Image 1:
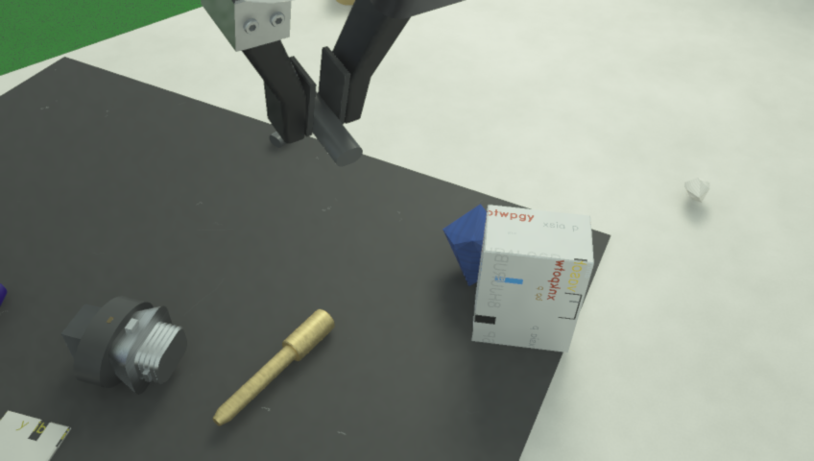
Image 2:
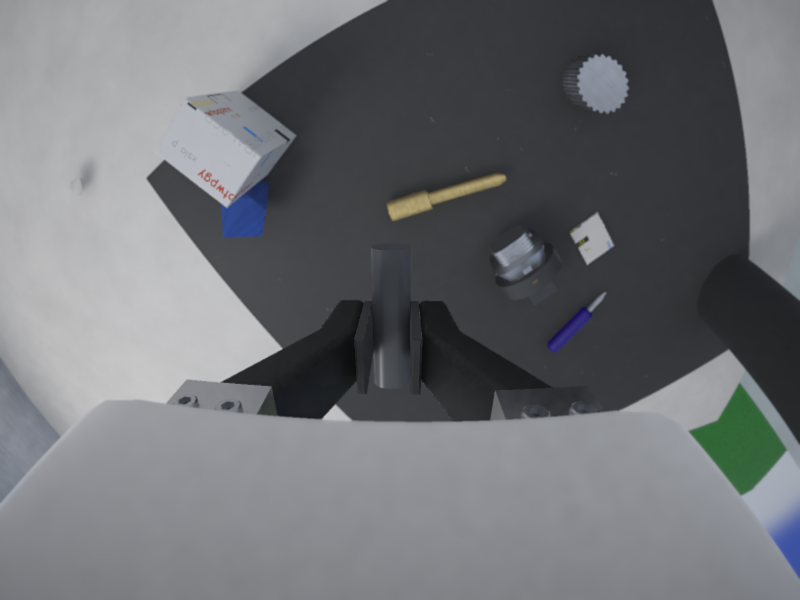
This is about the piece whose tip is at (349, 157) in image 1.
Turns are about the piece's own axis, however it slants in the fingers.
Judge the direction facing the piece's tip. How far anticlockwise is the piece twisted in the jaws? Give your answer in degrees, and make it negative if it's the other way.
-1.1
